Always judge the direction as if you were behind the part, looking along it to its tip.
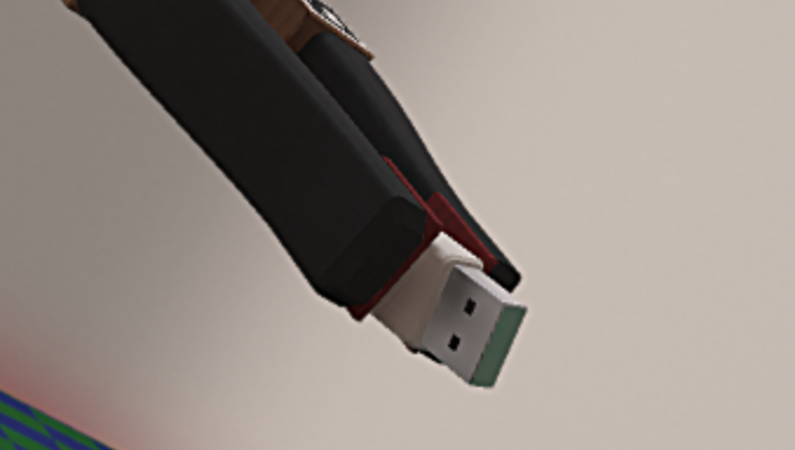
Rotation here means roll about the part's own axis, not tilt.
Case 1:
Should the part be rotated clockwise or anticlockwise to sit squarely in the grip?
Anticlockwise
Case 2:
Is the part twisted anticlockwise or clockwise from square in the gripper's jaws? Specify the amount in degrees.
15.7 degrees clockwise
